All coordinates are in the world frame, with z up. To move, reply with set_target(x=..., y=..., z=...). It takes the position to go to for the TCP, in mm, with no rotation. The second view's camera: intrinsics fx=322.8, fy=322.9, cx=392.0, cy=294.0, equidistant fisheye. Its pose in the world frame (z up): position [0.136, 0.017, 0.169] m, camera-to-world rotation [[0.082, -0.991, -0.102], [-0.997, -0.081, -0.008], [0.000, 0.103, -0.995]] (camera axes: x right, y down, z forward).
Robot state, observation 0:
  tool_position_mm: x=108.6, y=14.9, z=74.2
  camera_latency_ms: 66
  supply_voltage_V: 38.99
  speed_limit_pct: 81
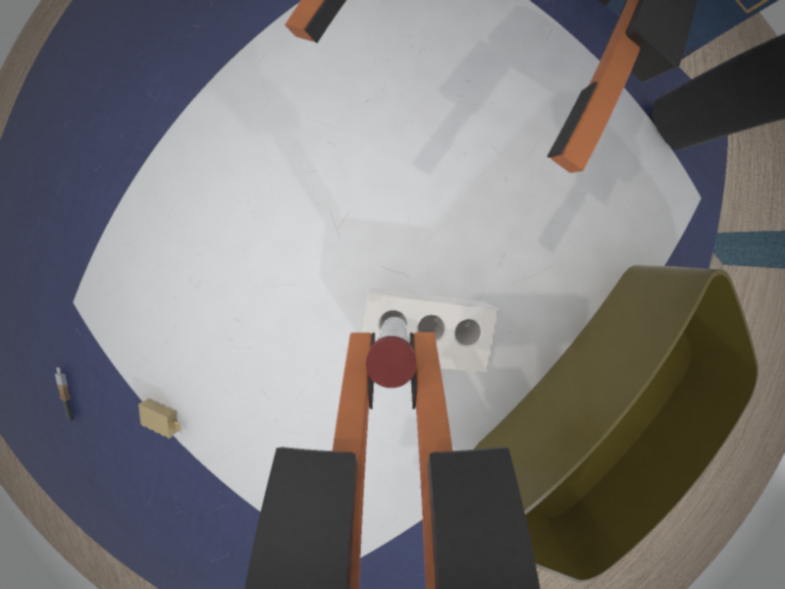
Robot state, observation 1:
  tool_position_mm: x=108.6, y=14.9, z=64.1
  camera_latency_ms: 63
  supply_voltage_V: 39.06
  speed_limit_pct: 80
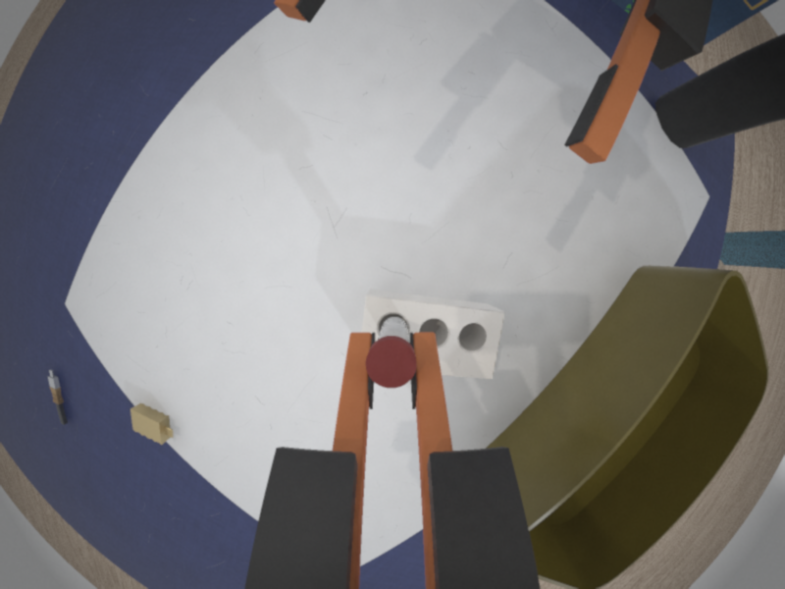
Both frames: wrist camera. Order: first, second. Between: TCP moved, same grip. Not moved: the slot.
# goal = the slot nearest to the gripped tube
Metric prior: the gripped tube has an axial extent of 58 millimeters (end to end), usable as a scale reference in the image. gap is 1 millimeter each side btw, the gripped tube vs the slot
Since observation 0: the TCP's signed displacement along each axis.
x=0.0, y=0.0, z=-10.1
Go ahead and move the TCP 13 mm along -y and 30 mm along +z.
set_target(x=108.6, y=1.9, z=94.1)
